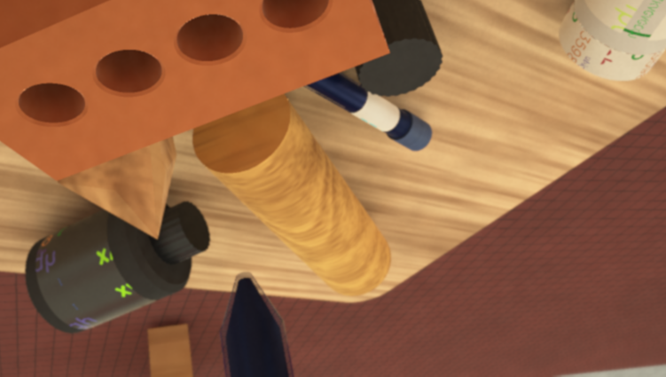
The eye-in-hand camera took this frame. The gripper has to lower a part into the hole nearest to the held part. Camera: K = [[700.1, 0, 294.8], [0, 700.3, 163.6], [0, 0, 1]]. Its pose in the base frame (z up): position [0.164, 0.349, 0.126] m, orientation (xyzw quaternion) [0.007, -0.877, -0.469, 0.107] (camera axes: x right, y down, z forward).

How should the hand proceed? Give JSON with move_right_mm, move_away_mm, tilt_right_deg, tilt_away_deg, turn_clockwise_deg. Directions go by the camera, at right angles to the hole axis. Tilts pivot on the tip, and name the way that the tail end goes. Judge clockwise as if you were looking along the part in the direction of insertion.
{"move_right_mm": 0.5, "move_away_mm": -0.3, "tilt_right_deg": 0, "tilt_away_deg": 0, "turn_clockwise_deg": 0}

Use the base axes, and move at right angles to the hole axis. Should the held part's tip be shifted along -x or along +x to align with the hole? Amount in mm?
0.5 mm -x

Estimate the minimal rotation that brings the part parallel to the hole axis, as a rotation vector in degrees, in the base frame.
[0, 0, 0]

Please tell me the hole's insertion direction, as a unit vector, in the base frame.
[0.00, 0.00, -1.00]
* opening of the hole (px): [210, 41]
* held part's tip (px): [243, 275]
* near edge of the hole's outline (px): [206, 17]
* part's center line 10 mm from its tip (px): [254, 345]
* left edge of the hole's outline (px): [177, 45]
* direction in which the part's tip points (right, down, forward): [-0.18, -0.82, 0.54]

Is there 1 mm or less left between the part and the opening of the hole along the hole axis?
no
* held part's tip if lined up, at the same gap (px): [247, 273]
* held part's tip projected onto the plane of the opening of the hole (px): [207, 42]
